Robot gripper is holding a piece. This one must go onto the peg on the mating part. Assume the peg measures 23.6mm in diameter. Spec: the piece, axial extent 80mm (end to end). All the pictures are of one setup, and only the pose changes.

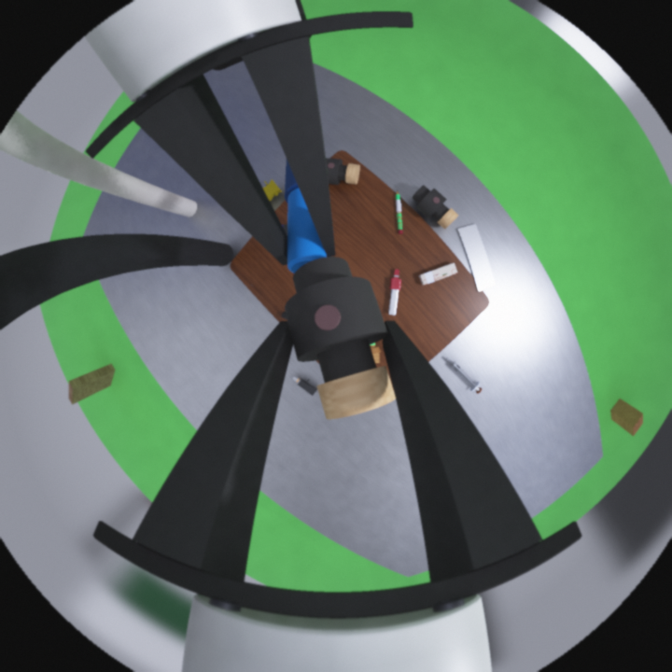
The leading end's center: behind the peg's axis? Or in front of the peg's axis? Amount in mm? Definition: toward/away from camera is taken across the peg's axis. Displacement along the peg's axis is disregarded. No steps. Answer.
in front, 0.5 mm

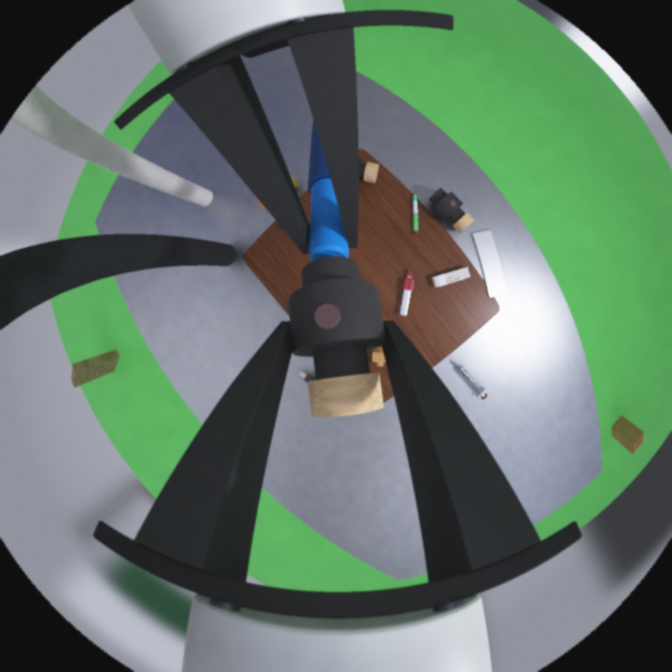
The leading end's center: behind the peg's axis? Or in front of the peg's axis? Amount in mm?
behind, 2.1 mm

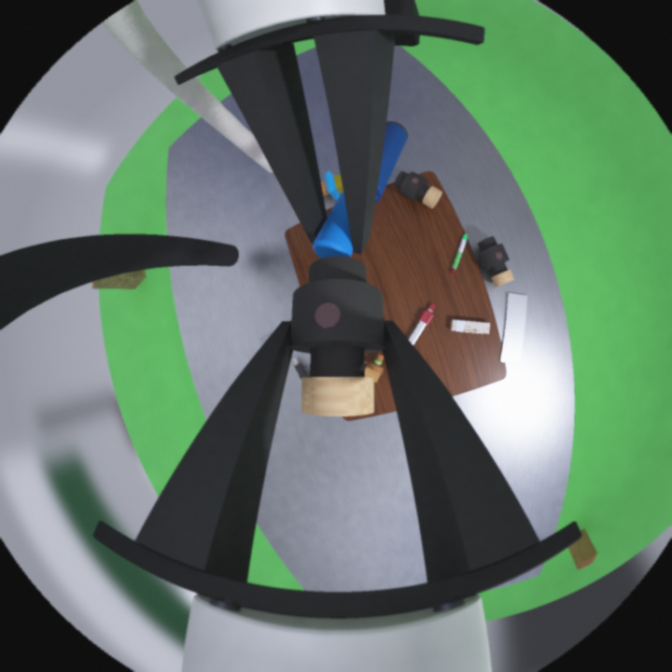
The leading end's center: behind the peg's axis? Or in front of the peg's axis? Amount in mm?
behind, 0.1 mm

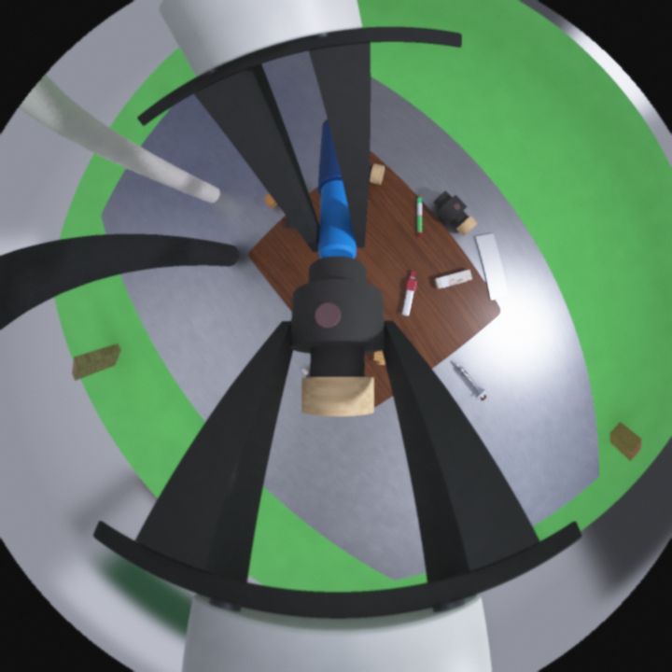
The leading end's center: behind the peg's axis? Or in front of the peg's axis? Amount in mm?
in front, 4.1 mm

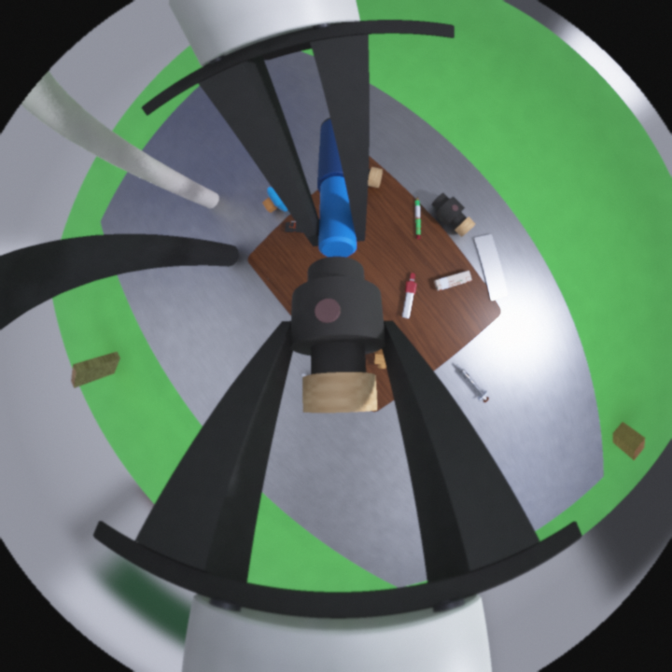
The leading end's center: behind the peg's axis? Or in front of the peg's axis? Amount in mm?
behind, 2.2 mm

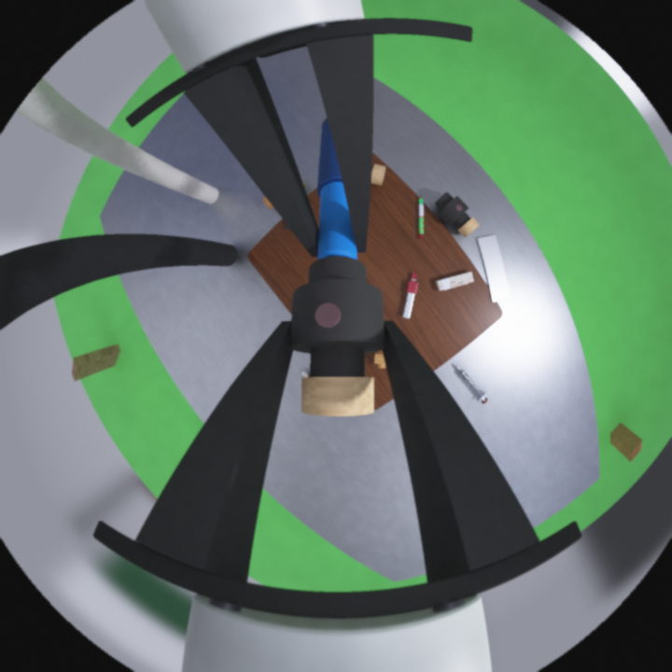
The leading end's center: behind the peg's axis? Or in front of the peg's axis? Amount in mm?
0.0 mm

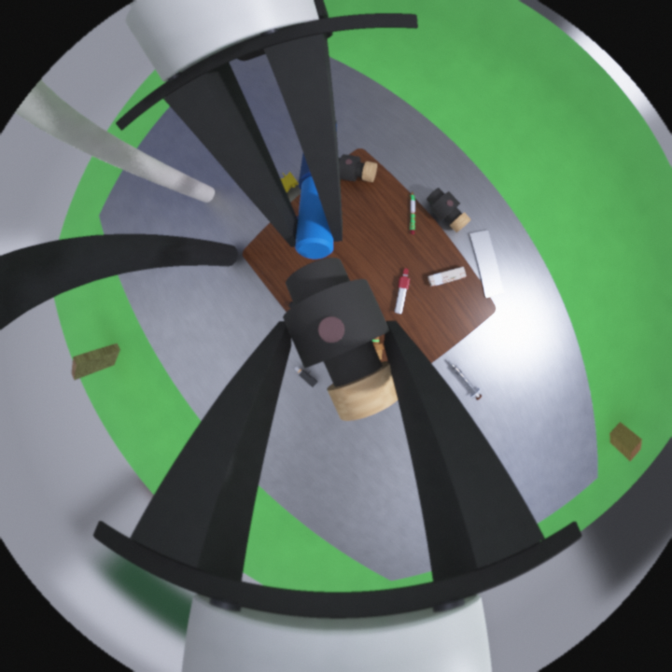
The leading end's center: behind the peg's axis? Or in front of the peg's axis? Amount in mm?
in front, 6.9 mm

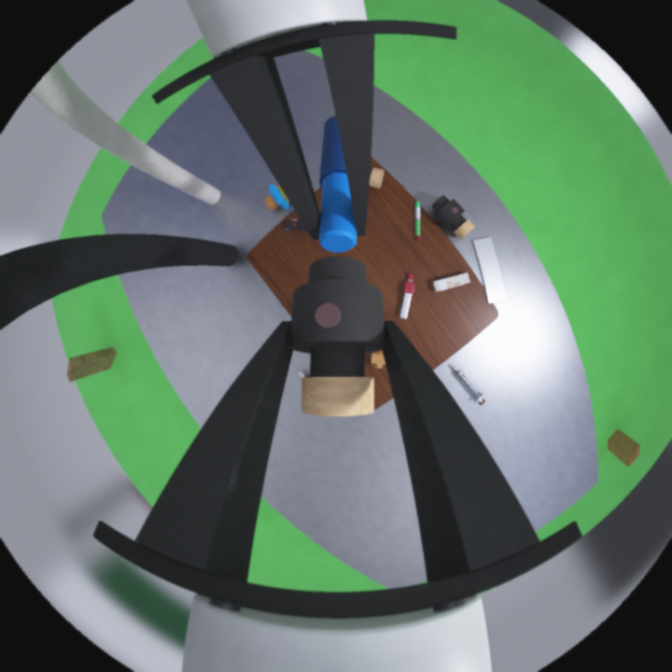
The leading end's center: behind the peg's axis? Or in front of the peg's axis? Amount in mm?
0.0 mm
